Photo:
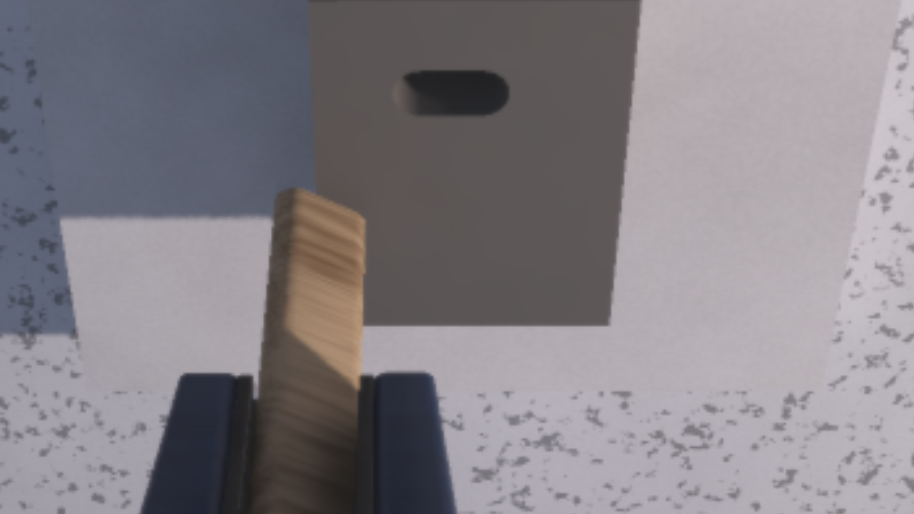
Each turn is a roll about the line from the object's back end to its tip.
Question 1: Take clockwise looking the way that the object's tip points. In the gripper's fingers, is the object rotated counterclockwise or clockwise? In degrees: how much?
Clockwise, 32 deg

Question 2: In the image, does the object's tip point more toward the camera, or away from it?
Away

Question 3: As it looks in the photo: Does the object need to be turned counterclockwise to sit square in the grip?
Yes

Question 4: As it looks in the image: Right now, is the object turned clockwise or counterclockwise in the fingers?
Clockwise
